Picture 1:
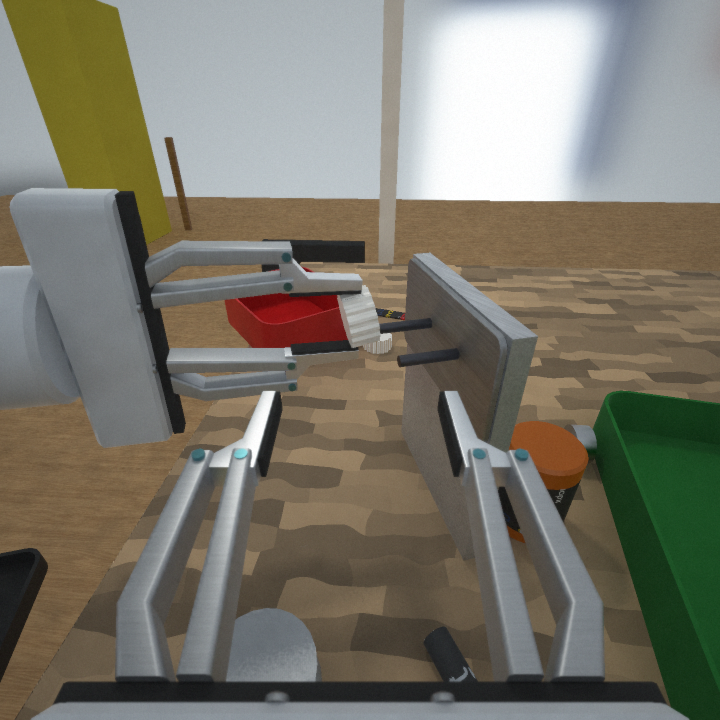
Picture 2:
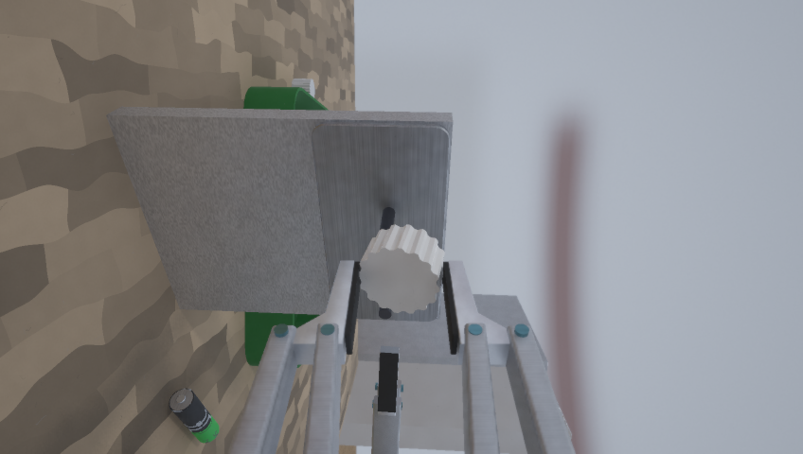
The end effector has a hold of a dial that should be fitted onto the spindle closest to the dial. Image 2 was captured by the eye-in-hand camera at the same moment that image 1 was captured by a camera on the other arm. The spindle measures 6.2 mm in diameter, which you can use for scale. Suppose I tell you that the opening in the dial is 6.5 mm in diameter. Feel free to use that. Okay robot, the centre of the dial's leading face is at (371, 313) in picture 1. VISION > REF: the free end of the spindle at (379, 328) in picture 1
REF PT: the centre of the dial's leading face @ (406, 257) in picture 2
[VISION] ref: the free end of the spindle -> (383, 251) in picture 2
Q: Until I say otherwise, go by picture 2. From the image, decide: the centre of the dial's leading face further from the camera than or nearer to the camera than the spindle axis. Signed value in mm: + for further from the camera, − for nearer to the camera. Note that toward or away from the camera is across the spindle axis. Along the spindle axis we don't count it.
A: -2
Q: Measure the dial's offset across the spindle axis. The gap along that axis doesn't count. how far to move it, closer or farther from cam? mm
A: farther, 2 mm
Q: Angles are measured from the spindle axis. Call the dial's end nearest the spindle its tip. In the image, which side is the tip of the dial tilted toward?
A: Right
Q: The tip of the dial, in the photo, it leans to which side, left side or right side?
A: right
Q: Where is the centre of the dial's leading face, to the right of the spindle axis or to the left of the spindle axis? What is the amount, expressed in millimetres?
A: 10 mm right
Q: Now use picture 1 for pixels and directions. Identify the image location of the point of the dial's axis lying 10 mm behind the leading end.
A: (355, 317)
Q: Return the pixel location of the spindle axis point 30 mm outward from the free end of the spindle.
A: (329, 334)
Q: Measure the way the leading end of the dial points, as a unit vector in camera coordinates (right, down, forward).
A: [0.96, -0.26, 0.10]
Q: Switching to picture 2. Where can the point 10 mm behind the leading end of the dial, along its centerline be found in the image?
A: (401, 272)
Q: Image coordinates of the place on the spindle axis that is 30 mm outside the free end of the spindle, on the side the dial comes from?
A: (376, 299)
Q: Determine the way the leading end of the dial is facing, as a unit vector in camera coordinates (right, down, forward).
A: [0.22, -0.54, 0.81]
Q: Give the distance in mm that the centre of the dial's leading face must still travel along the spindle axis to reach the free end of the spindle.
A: 4 mm
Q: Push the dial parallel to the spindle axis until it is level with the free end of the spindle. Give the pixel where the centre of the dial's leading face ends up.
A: (407, 251)
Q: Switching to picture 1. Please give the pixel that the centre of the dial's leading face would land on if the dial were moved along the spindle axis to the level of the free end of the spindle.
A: (379, 312)
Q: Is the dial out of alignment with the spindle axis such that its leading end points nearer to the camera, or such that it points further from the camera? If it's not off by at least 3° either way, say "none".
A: nearer
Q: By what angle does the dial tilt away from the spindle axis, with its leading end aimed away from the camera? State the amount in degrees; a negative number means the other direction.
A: -5
